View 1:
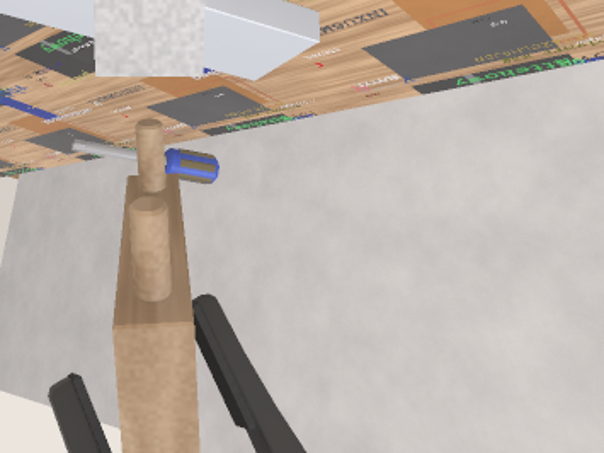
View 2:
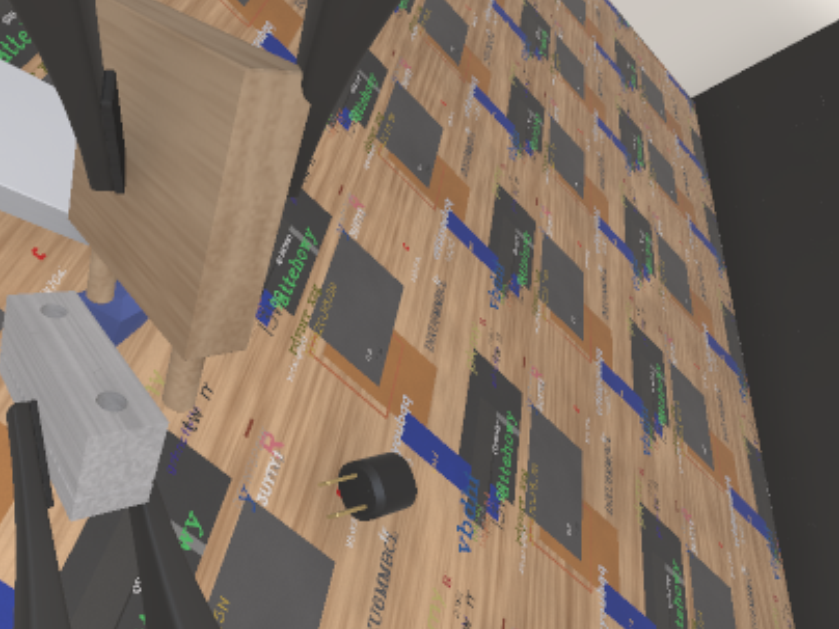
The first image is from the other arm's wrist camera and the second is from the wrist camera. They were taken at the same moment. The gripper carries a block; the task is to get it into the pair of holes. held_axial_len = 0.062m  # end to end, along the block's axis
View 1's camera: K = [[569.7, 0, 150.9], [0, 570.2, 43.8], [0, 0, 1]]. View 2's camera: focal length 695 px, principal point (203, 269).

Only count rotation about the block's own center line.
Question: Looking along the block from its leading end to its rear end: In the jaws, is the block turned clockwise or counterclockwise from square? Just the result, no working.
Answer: Clockwise
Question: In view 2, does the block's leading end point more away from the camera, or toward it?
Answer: Away
